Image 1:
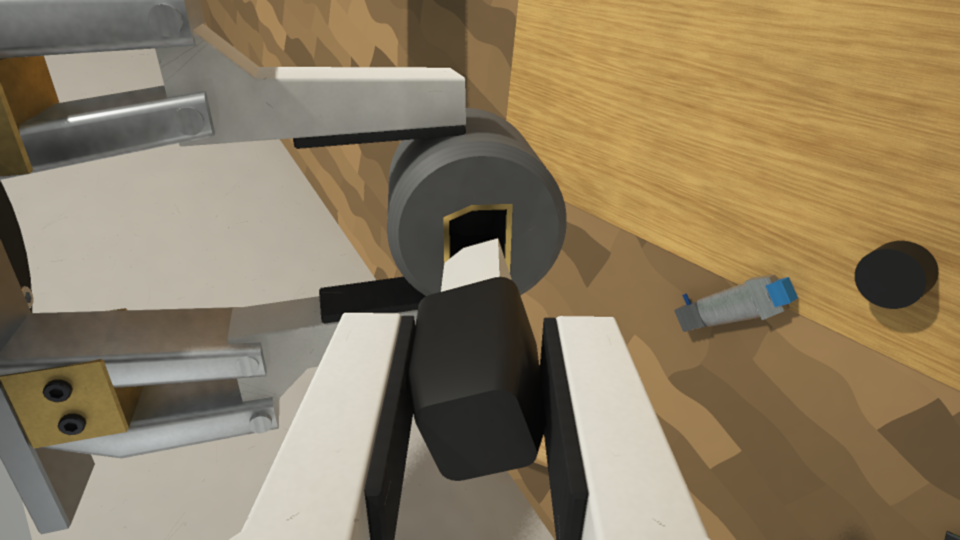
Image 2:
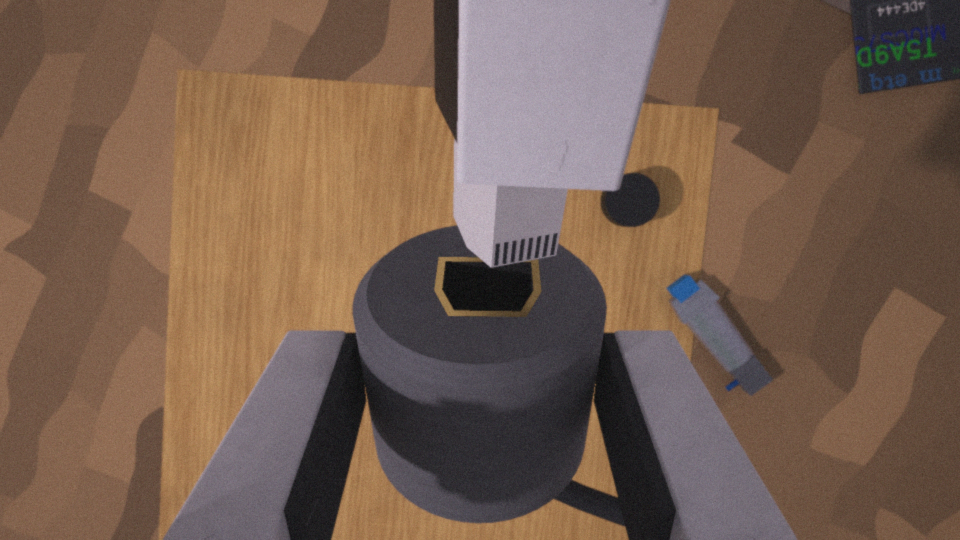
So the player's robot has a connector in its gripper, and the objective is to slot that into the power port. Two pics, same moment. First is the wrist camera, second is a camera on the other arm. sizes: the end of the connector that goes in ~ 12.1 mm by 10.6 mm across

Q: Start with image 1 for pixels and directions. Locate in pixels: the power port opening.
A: (477, 240)

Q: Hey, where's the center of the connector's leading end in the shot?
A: (479, 274)

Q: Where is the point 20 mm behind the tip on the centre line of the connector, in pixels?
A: (478, 339)

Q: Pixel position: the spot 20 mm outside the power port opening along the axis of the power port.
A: (492, 290)

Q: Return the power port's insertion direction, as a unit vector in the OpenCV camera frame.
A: [-0.12, -0.45, 0.88]

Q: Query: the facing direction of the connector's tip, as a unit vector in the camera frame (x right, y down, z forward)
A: [0.01, -0.50, 0.87]

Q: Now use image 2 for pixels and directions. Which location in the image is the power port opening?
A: (487, 285)

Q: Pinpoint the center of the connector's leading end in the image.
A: (509, 235)

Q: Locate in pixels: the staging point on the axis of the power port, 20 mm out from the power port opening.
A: (488, 151)

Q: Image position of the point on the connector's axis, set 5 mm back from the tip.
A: (512, 204)

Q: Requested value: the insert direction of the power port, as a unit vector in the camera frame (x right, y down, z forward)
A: [0.00, 0.80, 0.60]

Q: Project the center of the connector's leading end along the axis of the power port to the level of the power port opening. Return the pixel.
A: (508, 288)

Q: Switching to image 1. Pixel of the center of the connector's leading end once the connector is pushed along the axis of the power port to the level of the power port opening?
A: (474, 253)

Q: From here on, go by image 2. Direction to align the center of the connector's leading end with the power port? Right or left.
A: left

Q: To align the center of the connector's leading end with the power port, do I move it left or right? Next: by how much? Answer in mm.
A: 2.8 mm left

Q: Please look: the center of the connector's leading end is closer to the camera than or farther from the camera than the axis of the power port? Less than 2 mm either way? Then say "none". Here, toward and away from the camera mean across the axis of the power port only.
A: none

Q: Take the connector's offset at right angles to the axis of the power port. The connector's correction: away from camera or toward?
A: Away from the camera.

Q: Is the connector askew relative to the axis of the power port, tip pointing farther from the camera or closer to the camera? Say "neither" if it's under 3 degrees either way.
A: farther

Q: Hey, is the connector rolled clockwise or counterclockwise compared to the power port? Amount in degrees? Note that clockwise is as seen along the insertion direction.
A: 19 degrees counterclockwise

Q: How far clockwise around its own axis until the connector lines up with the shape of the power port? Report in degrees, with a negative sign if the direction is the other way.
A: 19

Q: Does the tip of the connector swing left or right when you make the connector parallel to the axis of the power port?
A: right

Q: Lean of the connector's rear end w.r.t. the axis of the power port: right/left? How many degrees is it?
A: 3 degrees right

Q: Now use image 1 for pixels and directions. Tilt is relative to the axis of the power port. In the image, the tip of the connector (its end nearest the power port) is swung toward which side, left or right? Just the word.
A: right

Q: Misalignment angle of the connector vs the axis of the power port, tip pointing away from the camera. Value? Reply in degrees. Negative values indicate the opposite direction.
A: -1
